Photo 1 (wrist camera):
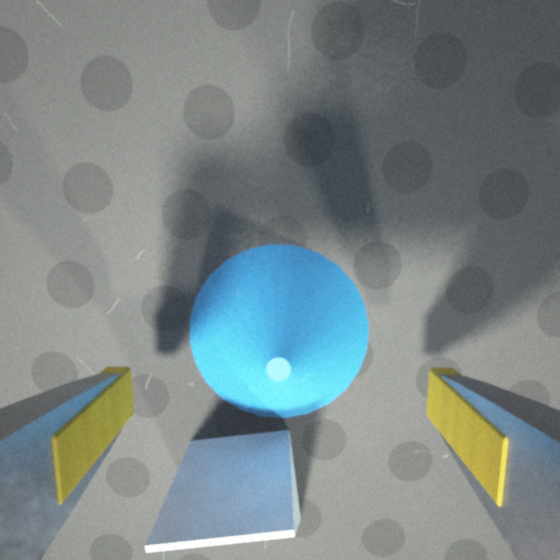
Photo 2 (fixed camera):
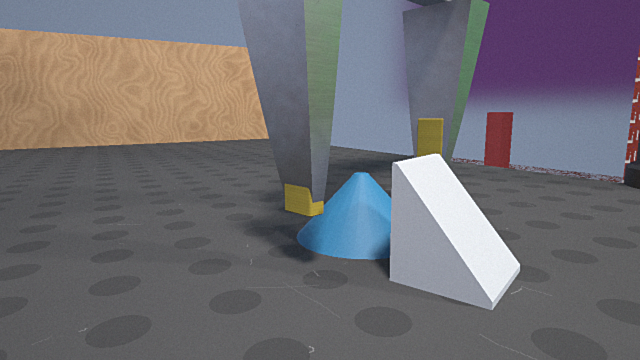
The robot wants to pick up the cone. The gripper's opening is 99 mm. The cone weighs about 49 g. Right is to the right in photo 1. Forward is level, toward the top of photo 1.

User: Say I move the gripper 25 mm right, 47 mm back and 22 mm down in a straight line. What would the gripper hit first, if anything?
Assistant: The plastic wedge
